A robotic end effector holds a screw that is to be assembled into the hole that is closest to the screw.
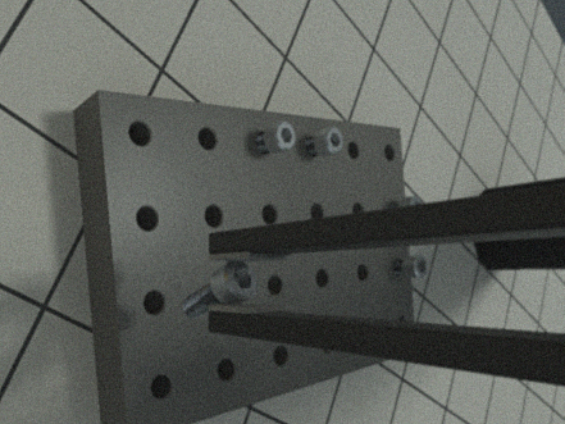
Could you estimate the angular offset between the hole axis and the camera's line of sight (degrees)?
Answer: 31
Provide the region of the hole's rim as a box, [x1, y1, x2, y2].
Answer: [144, 290, 164, 314]
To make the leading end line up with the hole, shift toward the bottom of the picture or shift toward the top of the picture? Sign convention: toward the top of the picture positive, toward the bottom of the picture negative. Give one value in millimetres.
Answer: 1
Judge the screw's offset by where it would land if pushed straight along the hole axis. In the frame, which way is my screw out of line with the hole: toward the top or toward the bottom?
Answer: bottom
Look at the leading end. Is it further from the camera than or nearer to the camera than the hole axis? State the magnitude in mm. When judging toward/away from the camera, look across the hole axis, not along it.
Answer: 1 mm nearer
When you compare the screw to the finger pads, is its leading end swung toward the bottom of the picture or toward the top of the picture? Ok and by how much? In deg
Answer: 21° down
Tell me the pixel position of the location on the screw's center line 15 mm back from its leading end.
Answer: [218, 292]
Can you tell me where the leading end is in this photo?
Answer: [191, 308]
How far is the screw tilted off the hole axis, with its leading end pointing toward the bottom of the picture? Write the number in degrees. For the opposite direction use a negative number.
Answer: 21
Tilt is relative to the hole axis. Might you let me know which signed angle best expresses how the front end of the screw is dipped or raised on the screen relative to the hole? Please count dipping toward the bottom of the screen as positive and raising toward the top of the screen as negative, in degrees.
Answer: +21°
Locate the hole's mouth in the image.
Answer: [154, 302]
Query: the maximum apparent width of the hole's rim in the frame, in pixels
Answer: 24
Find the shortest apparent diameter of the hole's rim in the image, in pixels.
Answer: 20
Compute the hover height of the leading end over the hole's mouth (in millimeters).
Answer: 25
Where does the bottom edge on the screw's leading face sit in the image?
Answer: [192, 319]
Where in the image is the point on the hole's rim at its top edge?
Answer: [155, 290]
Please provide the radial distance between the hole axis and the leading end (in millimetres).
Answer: 1
